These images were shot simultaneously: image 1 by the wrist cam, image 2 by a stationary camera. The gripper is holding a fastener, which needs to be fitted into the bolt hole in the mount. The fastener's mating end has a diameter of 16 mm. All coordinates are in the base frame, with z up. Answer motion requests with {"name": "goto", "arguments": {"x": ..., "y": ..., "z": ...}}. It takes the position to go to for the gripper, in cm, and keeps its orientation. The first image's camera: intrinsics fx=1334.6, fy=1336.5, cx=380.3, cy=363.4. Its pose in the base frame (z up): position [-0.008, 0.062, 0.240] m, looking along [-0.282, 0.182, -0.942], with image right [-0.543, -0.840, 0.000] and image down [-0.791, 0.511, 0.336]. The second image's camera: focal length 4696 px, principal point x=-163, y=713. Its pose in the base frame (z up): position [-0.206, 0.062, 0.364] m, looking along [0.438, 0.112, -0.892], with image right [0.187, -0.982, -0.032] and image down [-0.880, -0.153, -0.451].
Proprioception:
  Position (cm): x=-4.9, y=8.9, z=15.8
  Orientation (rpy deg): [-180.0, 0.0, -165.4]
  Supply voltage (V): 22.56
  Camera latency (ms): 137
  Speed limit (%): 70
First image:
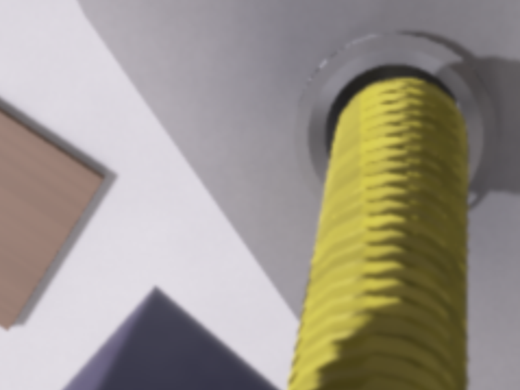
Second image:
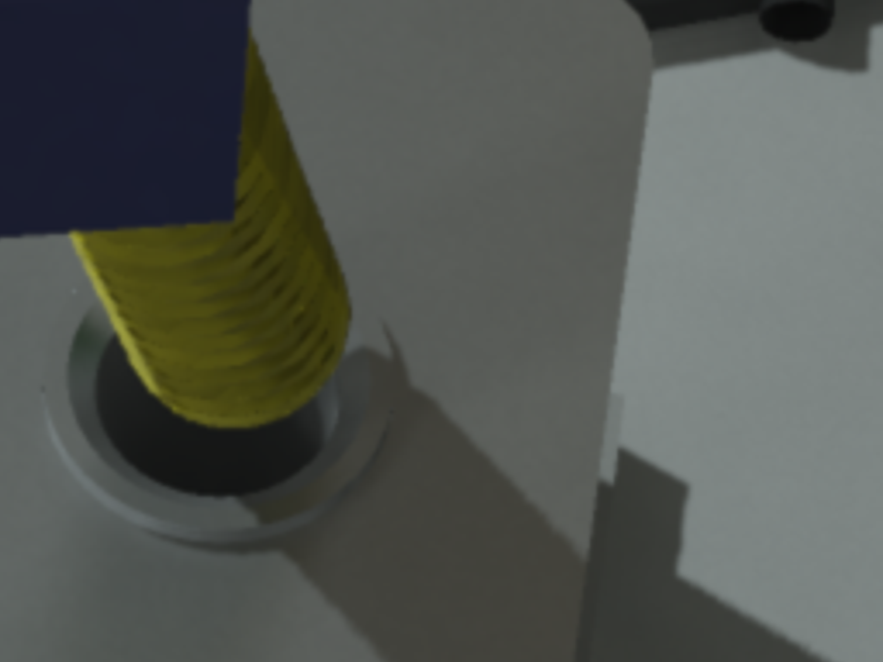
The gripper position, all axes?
x=-4.9, y=8.9, z=15.8
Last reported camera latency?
137 ms
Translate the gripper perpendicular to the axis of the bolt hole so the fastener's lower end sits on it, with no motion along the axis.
{"name": "goto", "arguments": {"x": -5.0, "y": 9.0, "z": 15.8}}
